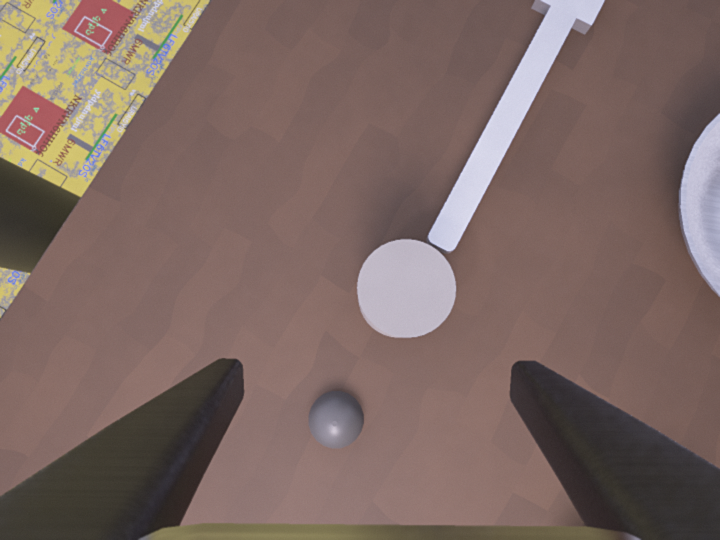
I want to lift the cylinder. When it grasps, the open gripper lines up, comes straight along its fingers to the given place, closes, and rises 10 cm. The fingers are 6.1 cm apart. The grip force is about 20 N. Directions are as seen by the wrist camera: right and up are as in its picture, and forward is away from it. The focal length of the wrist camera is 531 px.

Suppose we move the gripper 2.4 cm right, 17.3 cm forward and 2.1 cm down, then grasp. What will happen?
The fingers miss it, and close on air.
